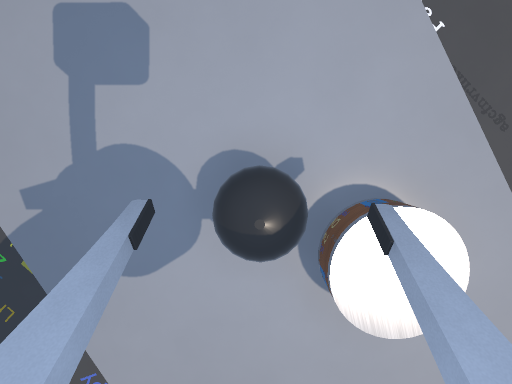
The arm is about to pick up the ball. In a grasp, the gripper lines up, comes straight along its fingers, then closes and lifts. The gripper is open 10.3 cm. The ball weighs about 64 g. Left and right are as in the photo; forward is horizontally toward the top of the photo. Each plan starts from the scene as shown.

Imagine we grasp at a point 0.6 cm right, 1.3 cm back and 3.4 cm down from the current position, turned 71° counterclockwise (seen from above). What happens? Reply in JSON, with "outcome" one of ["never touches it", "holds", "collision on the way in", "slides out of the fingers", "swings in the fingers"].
{"outcome": "holds"}

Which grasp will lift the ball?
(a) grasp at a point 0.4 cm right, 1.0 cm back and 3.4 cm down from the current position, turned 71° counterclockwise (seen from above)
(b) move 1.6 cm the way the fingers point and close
(a)

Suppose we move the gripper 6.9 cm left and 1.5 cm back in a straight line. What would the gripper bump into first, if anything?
Nothing

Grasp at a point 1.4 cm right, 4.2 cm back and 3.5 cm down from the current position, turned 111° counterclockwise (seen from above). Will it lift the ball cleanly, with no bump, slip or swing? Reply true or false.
false

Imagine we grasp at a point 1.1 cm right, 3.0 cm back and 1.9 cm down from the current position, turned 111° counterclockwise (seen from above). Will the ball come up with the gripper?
No.

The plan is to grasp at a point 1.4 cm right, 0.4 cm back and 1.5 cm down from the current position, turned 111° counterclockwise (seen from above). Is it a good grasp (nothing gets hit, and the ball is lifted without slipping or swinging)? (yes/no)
no

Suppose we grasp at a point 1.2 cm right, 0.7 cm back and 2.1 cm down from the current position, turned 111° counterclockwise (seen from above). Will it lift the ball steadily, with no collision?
No

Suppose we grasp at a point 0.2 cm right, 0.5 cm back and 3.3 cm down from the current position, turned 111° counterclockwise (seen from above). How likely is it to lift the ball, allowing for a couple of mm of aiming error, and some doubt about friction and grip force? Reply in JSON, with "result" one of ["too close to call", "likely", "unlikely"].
{"result": "likely"}

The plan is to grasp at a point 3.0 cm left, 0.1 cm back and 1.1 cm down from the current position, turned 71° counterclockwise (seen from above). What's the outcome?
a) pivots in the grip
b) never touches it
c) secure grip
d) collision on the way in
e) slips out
b

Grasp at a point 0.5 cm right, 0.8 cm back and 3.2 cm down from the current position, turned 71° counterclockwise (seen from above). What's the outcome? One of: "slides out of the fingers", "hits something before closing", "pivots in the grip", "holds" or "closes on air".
holds
